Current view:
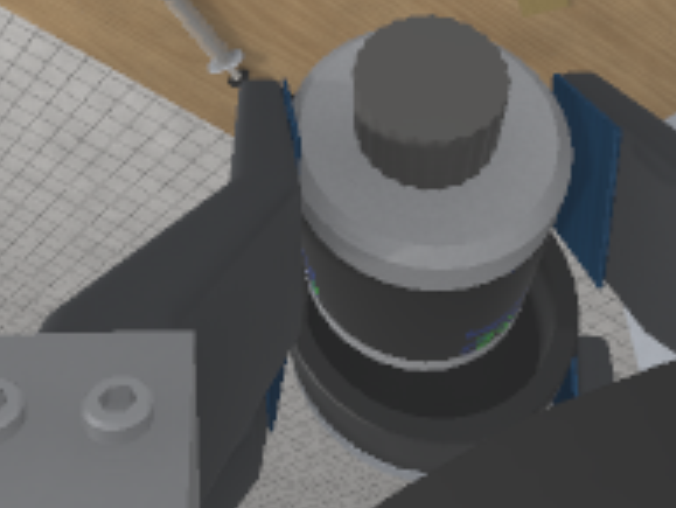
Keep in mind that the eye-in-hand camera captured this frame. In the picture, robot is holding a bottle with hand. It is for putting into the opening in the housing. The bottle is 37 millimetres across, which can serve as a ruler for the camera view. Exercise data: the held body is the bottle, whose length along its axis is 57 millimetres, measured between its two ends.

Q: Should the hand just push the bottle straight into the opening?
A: Yes. It's lined up and straight, so guide it straight in.
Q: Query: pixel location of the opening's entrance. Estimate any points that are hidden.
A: (424, 283)
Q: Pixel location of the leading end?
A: (411, 260)
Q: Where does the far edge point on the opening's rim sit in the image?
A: (435, 175)
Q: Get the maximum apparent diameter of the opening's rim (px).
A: 264 px
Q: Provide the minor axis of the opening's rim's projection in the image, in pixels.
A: 234 px
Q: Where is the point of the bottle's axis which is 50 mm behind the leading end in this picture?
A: (427, 104)
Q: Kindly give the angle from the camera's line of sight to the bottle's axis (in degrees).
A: 22°
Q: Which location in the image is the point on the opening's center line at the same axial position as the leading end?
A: (426, 263)
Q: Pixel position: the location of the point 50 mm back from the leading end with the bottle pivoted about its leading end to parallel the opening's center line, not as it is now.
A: (426, 94)
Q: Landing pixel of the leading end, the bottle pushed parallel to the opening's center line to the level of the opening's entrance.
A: (409, 280)
